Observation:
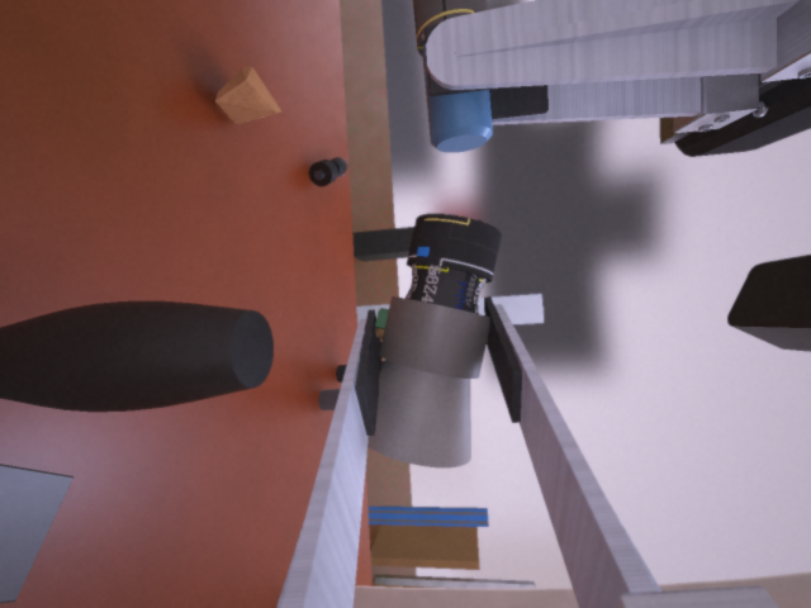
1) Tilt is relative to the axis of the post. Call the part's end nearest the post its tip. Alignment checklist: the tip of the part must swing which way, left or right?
left
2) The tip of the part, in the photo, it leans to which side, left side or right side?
right
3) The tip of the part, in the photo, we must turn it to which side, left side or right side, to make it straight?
left
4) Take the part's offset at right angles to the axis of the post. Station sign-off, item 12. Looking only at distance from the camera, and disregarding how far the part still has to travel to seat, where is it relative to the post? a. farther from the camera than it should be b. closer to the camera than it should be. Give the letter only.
a
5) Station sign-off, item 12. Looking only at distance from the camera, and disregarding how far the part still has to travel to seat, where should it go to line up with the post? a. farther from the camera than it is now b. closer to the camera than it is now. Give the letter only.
b
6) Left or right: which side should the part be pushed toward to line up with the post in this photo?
right
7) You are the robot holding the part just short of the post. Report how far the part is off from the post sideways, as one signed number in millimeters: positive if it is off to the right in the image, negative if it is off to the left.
-4 mm
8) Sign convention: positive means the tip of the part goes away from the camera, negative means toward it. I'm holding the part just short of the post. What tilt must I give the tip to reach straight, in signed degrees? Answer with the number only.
-8
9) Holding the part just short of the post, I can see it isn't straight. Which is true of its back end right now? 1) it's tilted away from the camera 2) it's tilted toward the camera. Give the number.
2
